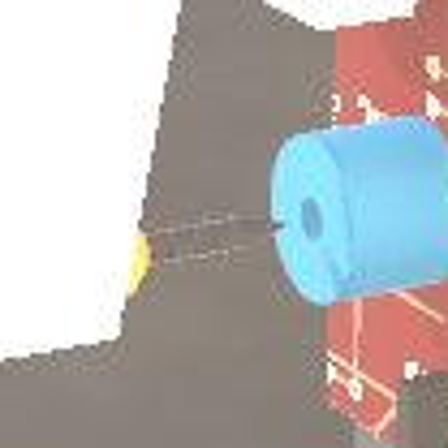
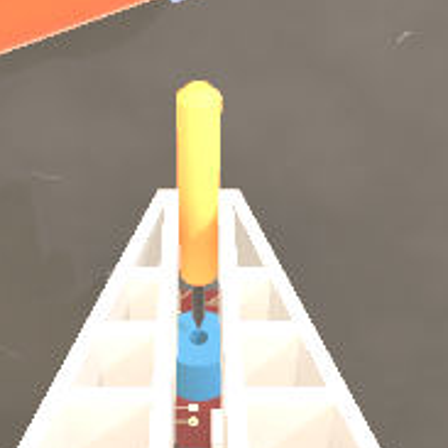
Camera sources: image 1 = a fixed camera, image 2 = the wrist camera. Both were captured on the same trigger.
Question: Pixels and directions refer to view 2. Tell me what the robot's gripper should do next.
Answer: It's lined up and straight, so slide it straight in.
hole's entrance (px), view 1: (311, 219)
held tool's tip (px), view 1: (285, 224)
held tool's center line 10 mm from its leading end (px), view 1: (170, 245)
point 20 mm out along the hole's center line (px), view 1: (79, 261)
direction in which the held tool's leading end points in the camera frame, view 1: [0.92, -0.21, 0.32]
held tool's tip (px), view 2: (198, 328)
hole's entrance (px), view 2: (198, 337)
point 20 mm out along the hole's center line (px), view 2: (198, 256)
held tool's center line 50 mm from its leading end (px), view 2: (198, 87)
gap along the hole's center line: 2.3 mm
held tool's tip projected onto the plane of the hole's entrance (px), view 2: (198, 337)
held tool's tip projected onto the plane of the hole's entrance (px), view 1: (311, 219)
